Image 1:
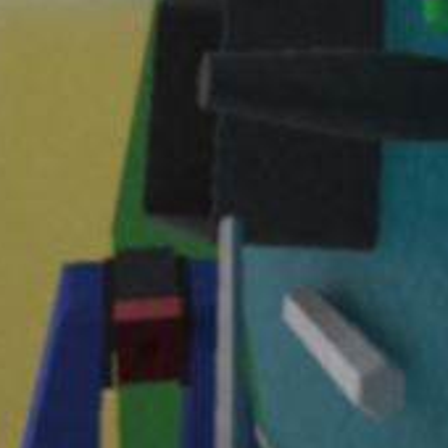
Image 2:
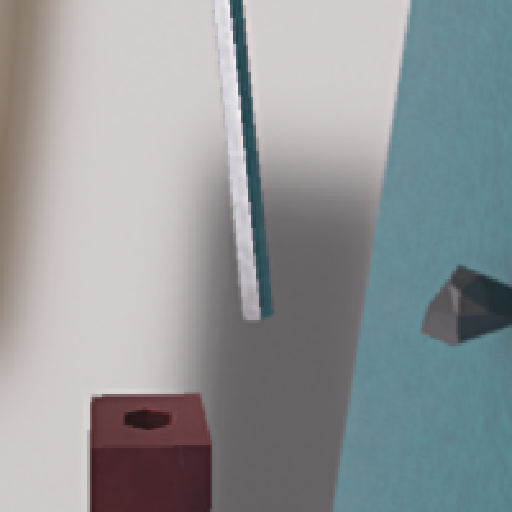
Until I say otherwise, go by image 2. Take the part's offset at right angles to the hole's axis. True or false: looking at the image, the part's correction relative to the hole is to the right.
False
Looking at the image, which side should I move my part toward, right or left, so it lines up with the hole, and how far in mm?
Left, 10.0 mm
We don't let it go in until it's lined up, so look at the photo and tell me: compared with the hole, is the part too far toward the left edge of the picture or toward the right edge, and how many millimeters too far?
Toward the right edge, 10.0 mm
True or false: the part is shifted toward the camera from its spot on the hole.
False
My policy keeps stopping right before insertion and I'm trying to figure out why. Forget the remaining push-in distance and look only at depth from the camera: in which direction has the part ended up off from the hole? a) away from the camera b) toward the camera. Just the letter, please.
a
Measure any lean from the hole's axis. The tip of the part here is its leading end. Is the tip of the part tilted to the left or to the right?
The tip is tilted to the right.
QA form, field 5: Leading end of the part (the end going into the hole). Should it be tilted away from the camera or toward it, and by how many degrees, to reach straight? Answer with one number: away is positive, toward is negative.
-2°
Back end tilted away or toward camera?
toward
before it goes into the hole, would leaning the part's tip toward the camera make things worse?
no
